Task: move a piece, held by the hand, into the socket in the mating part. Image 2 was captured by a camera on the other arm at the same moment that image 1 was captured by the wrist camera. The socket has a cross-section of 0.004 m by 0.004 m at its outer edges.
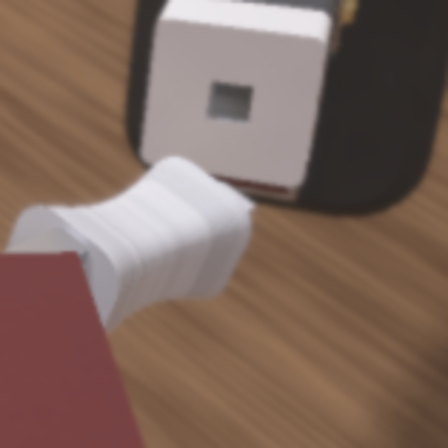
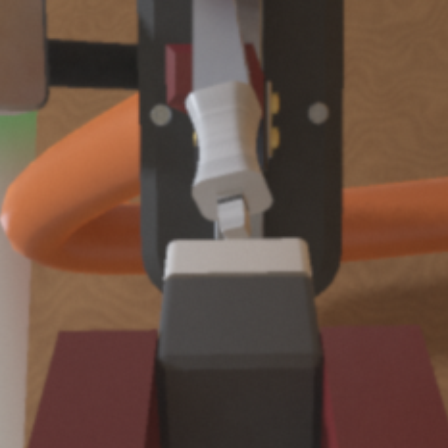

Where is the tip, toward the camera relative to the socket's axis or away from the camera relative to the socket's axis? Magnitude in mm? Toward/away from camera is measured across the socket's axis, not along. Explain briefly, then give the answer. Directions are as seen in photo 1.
Photo 1: tip at (234, 209), socket at (229, 103)
Photo 2: tip at (235, 234), socket at (238, 300)
Let g be the gap along the axis, d the offset away from photo 1's camera, and s the offset to the right in photo 1
s ≈ 3.2 mm
In photo 1 it looks 8.2 mm out along the axis: 0.38 g + 0.93 d - 0.03 s = 8.2
In photo 2 it looks 8.9 mm out along the axis: 0.5 g + 0.13 d - 0.86 s = 8.9
Solving: g = 23.5 mm, d = -0.7 mm
Answer: toward, 0.7 mm

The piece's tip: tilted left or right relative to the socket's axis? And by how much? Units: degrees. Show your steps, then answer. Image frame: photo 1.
Tip at (234, 209)
10 mm back along its center line: (161, 239)
If it were straight, that would be at (217, 263)
The difference has a component of 60.9 px left
At about 13.35 px/mm, that's 60.9 / 13.35 = 4.6 mm
Its rear end leans asin(4.6 / 10) = 27° that way, so its tip points right
Answer: right, 27°

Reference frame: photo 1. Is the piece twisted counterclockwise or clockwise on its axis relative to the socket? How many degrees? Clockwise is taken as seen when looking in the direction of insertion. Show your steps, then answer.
Across its tip, its midline runs from (220, 199) to (248, 219)
Matched to the socket, that would run from (219, 203) to (249, 214)
So it's rolled about 16° clockwise
Answer: clockwise, 16°

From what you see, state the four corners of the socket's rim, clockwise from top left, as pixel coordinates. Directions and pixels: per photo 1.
(211, 80), (254, 86), (248, 125), (205, 118)

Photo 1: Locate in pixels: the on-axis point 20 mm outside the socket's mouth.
(199, 187)

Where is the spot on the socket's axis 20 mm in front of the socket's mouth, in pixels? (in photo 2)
(237, 223)

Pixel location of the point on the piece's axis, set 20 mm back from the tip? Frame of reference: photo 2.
(225, 124)

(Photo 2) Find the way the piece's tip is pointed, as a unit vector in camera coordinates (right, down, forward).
[0.07, 0.83, -0.55]

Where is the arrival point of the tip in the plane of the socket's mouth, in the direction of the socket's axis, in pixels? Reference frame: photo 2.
(237, 324)

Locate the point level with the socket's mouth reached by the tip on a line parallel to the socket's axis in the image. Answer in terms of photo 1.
(265, 106)

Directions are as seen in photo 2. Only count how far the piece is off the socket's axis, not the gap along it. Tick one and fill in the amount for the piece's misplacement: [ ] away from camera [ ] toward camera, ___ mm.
Away from camera, 3.3 mm

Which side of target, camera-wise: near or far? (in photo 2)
Far.
